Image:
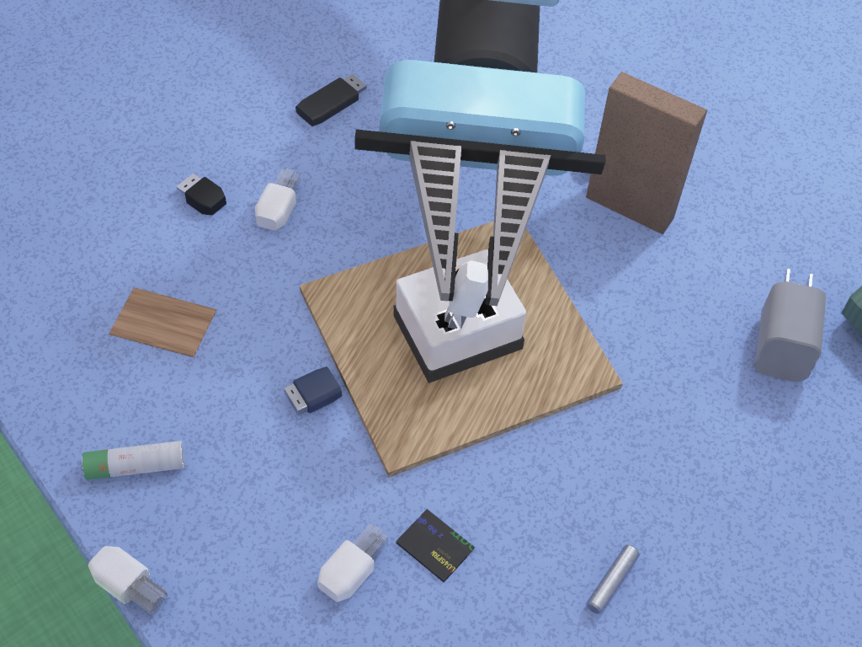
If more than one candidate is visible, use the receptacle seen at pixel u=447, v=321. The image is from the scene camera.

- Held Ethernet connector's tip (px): [454, 320]
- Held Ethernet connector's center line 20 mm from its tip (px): [465, 296]
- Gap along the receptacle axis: 0.0128 m
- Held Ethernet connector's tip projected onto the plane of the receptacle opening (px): [453, 334]
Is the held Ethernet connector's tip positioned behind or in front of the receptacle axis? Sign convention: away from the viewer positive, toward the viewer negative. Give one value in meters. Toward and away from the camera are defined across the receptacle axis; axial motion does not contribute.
-0.0076
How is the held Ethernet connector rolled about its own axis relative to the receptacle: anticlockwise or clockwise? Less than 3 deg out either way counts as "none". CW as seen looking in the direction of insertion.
Clockwise
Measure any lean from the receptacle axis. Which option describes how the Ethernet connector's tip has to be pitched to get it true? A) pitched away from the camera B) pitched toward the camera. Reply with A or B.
A
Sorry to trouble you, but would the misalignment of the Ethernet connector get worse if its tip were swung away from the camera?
No
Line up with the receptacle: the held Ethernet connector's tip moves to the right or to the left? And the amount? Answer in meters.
0.0040 m left
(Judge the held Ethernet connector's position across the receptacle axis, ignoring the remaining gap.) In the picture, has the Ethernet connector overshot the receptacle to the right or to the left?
It has overshot to the right.
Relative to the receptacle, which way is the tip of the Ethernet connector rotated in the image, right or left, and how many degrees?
Left, 12.8 degrees
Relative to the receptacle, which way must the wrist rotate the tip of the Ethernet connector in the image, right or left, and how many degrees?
Right, 12.8 degrees
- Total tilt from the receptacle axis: 13.5 deg
